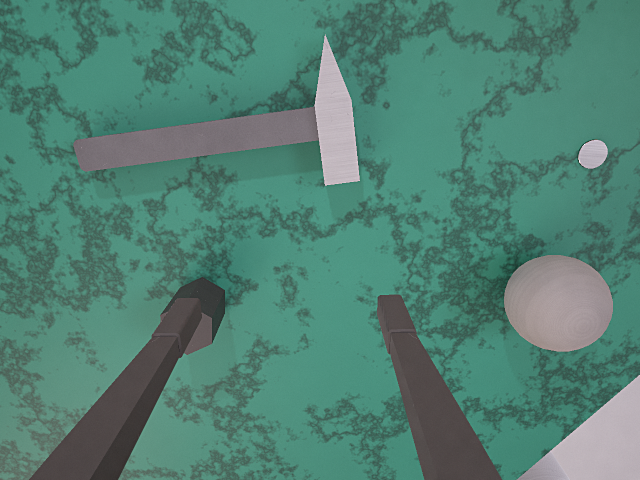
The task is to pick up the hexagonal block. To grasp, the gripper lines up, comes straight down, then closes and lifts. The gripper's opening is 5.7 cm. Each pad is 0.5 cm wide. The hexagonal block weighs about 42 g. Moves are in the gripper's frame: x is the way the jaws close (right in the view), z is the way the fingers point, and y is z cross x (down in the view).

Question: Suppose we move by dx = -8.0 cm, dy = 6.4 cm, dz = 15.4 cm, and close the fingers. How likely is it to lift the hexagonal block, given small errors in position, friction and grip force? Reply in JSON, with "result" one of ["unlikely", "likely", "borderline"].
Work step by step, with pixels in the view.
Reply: Open fingertips: [152, 291] and [233, 289]
Their height above the table: 2.6 cm
Way in: clear.
The fingers overlap it by 1.9 cm from their tips.
They only catch its edge, so the first finger pushes it aside.
Answer: {"result": "unlikely"}

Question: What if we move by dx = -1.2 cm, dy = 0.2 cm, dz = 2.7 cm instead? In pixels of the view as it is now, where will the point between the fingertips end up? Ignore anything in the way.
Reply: [261, 280]

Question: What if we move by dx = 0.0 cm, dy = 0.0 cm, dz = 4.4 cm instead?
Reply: [295, 258]

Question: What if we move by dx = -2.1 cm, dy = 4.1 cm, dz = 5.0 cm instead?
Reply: [254, 338]

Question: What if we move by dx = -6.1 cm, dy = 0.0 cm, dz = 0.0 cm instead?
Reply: [100, 310]

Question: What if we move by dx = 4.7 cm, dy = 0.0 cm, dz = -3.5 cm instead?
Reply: [469, 367]

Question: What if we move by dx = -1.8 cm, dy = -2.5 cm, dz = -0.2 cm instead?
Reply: [226, 238]

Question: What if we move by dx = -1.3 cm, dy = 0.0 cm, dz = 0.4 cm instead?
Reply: [252, 302]

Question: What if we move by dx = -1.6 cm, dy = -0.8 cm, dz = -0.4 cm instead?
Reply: [236, 290]
